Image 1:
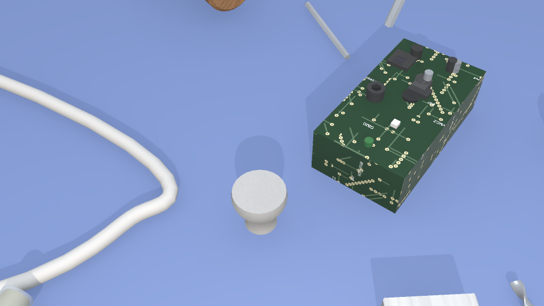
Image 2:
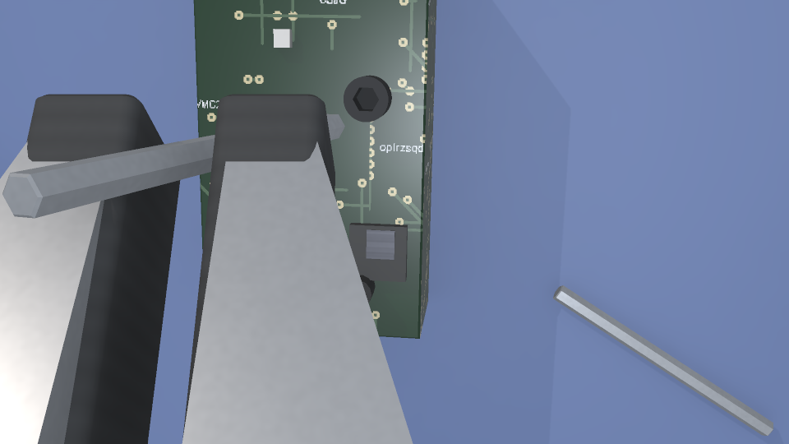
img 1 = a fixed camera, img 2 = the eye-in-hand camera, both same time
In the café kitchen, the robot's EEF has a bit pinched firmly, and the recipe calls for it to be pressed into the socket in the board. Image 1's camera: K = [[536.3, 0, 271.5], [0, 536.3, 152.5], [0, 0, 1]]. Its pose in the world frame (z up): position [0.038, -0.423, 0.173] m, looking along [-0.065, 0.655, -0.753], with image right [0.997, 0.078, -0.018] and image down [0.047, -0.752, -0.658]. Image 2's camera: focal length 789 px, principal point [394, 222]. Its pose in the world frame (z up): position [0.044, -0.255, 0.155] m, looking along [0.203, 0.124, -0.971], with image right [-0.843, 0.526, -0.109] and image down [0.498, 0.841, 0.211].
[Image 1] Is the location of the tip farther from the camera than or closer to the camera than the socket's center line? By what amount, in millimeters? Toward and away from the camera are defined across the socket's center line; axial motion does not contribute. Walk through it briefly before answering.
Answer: Tip at [388, 24], socket at [376, 87]
Gap along the axis ≈ 29.1 mm
Pushed straight in, it lands at [377, 85]
Its miss has a component of 2.4 px farther from the camera
Scale that way ≈ 1.65 px/mm
Offset = 2.4 / 1.65 = 1.5 mm
=> farther, 1.5 mm

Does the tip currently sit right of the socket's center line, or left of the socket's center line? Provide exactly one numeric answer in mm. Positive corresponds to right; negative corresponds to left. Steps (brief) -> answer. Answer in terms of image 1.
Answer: Tip at [388, 24], socket at [376, 87]
Gap along the axis ≈ 29.1 mm
Pushed straight in, it lands at [377, 85]
Its miss has a component of 1.3 px right
Scale that way ≈ 2.52 px/mm
Offset = 1.3 / 2.52 = 0.5 mm
=> 0.5

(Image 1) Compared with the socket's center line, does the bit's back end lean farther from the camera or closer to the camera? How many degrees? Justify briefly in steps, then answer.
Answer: Tip at [388, 24]
10 mm back along its center line: [398, 3]
If it were straight, that would be at [392, 0]
The difference has a component of 1.4 px closer to the camera
At about 1.62 px/mm, that's 1.4 / 1.62 = 0.9 mm
Its back end leans asin(0.9 / 10) = 5° that way, so its tip points farther from the camera
=> closer, 5°
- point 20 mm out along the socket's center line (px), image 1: [383, 47]
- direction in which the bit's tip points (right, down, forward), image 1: [-0.17, 0.54, 0.82]
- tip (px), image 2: [333, 125]
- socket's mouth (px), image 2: [365, 99]
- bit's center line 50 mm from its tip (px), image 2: [30, 193]
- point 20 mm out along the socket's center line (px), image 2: [344, 108]
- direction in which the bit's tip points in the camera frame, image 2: [0.33, -0.20, 0.92]
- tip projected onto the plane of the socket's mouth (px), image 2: [366, 109]

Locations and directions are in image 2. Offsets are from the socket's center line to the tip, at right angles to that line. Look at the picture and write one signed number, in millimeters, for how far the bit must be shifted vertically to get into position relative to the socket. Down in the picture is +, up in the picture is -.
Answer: -1.5 mm
